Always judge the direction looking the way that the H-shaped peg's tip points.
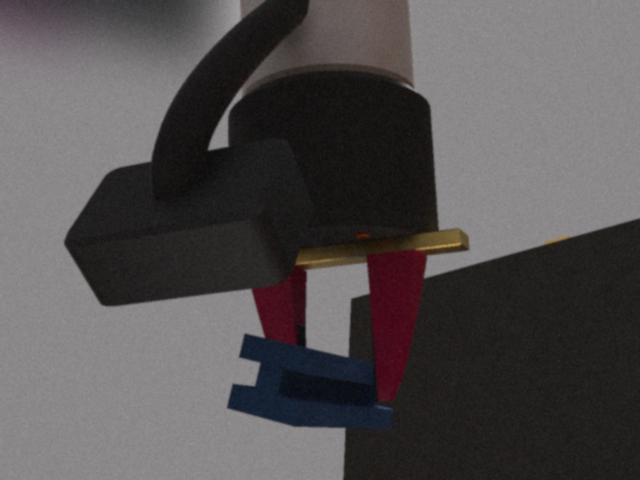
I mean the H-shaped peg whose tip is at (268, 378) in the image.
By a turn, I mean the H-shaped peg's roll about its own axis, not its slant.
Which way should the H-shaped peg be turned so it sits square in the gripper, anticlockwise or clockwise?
Clockwise
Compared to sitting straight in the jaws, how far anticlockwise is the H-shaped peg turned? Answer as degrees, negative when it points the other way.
+16
